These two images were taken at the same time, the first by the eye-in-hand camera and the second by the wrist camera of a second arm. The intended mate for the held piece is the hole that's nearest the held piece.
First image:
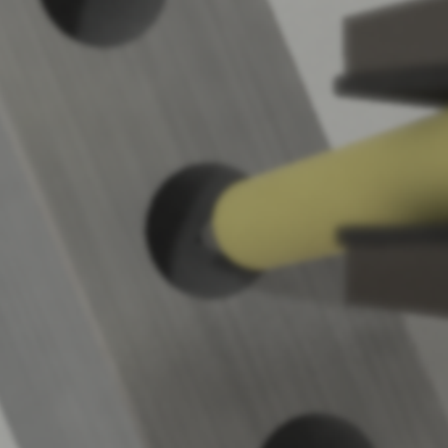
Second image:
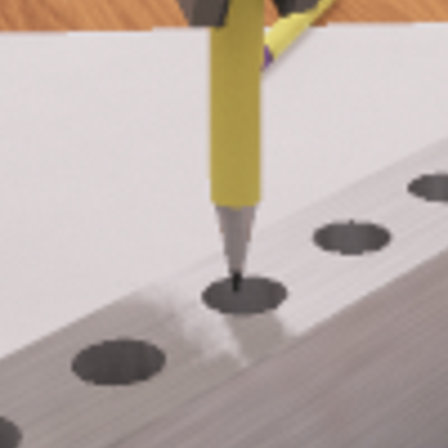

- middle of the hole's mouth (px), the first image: (210, 230)
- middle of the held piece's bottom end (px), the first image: (200, 240)
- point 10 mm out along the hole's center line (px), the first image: (264, 227)
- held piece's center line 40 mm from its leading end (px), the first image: (409, 181)
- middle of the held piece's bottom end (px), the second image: (236, 291)
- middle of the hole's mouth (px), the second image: (244, 294)
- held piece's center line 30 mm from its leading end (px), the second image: (235, 84)
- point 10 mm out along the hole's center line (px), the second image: (242, 230)
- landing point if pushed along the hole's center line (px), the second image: (236, 292)
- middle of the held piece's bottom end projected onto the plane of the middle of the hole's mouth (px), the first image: (199, 240)

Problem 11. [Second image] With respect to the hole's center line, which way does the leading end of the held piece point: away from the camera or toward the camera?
toward

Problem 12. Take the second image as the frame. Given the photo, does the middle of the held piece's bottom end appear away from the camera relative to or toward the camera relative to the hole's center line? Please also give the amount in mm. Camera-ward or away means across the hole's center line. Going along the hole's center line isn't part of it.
away, 0.6 mm

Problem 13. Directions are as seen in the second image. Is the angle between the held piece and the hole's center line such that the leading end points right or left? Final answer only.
left
